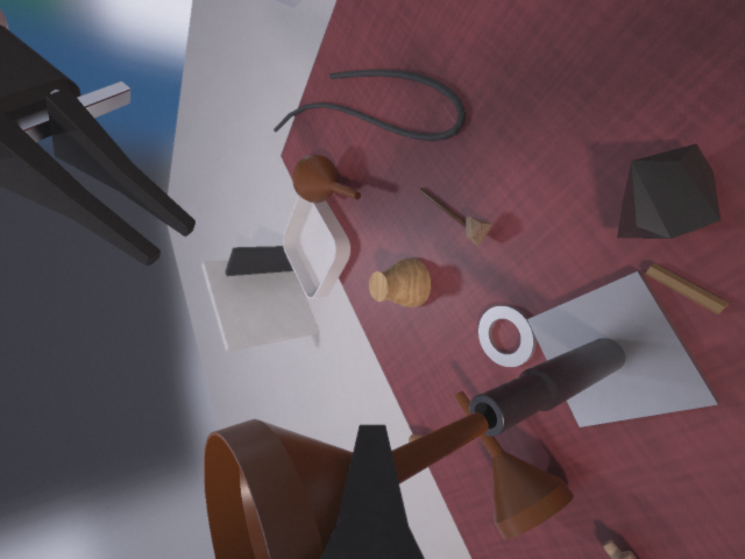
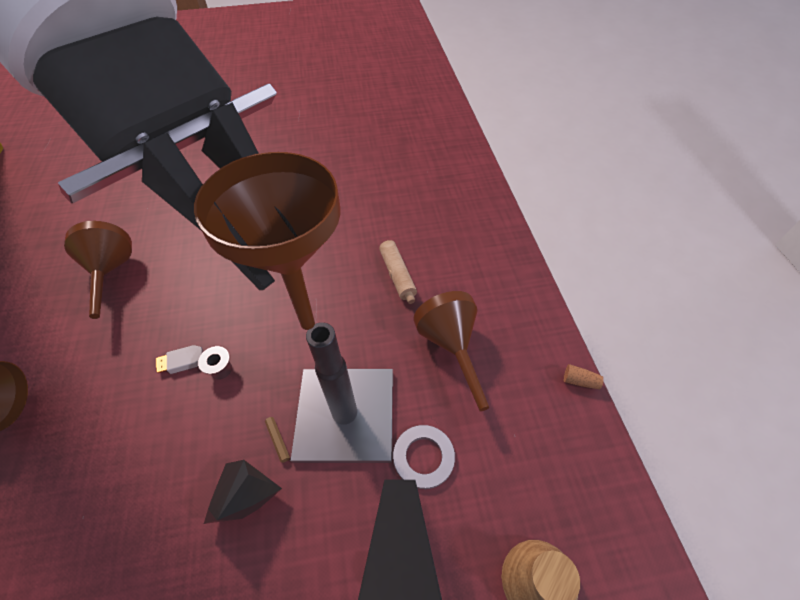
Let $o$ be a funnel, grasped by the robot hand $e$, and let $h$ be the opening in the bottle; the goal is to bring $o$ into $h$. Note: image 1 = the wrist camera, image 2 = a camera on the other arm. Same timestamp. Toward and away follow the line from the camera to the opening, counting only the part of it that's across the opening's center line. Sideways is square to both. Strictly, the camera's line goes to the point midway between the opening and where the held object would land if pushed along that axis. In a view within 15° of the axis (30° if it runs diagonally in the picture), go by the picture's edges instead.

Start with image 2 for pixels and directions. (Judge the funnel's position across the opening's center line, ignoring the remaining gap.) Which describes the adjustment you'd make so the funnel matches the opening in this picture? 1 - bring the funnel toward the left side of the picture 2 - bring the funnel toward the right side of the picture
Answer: 2
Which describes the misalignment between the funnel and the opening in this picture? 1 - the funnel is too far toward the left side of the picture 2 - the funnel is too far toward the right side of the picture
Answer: 1
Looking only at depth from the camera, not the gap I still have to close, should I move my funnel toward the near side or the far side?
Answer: Toward the near side.
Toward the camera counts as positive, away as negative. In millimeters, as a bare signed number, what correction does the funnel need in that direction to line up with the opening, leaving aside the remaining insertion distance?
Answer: 2
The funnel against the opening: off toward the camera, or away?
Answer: away
